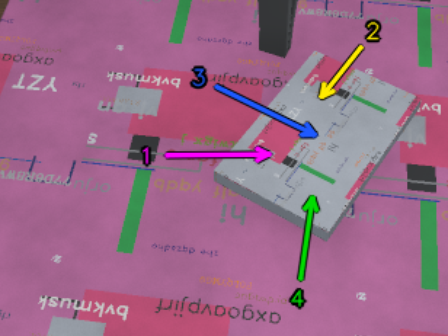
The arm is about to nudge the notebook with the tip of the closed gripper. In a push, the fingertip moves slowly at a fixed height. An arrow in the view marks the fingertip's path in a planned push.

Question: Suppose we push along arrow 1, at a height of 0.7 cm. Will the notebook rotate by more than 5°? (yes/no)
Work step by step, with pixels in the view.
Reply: The push goes from (166, 155) to (268, 154).
In the view, it goes mostly right.
The center of mass is at (320, 138).
The push's line passes below the center of mass.
Pushing right, below the center of mass, turns it counterclockwise.
Answer: yes
